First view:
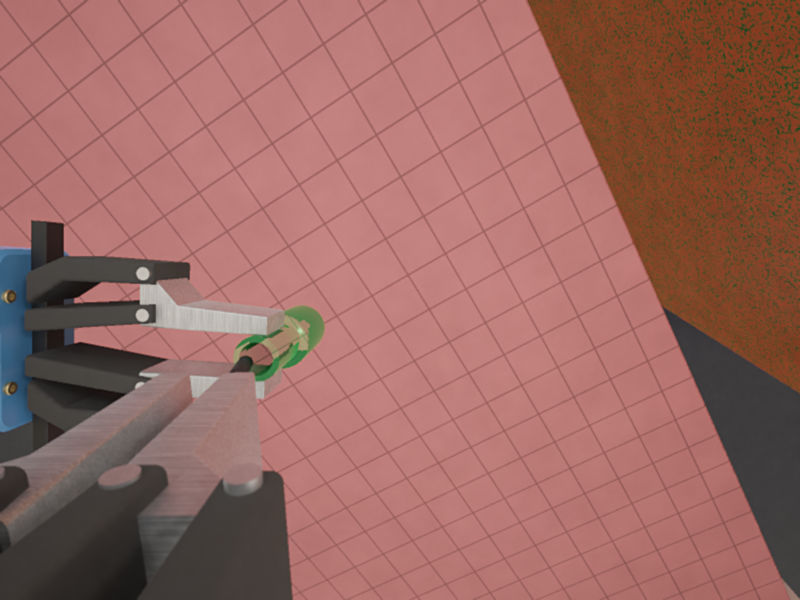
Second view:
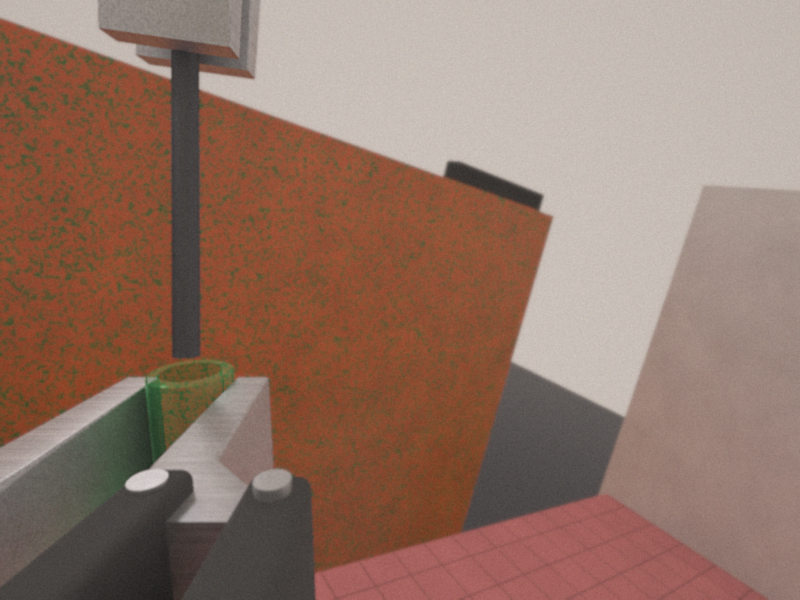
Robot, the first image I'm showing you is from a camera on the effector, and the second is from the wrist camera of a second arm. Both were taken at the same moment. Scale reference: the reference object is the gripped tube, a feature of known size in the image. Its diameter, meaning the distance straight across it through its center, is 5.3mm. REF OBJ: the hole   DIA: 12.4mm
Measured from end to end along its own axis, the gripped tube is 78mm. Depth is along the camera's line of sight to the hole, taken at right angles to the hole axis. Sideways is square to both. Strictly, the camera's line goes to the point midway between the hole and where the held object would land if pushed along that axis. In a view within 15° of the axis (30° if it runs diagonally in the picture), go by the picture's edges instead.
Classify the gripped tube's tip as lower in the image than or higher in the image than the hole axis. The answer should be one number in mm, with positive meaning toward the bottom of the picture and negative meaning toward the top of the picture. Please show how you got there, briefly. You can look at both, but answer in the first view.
Leading end at (245, 362), hole at (255, 359)
Gap along the axis ≈ 3.9 mm
Pushed straight in, it lands at (249, 360)
Its miss has a component of 1.1 px toward the bottom of the picture
Scale that way ≈ 2.71 px/mm
Offset = 1.1 / 2.71 = 0.4 mm
So: 0.4
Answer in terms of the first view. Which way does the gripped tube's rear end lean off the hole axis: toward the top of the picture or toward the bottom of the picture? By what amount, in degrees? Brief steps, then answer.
Leading end at (245, 362)
10 mm back along its center line: (241, 369)
If it were straight, that would be at (235, 369)
The difference has a component of 0.0 px toward the top of the picture
At about 2.94 px/mm, that's 0.0 / 2.94 = 0.0 mm
Its rear end leans asin(0.0 / 10) = 0° that way
So: 0°
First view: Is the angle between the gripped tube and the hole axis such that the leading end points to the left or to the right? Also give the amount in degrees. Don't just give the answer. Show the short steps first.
Leading end at (245, 362)
10 mm back along its center line: (241, 369)
If it were straight, that would be at (235, 369)
The difference has a component of 5.9 px to the right
At about 2.98 px/mm, that's 5.9 / 2.98 = 2.0 mm
Its rear end leans asin(2.0 / 10) = 12° that way, so its leading end points to the left
So: left, 12°
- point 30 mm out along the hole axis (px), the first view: (223, 381)
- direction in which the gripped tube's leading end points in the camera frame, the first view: [-0.19, -0.09, 0.98]
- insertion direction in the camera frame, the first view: [0.01, -0.09, 1.00]
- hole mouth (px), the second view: (190, 371)
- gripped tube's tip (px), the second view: (186, 356)
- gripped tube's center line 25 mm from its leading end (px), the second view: (185, 233)
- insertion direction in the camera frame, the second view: [0.00, 0.98, 0.18]
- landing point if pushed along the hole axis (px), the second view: (188, 375)
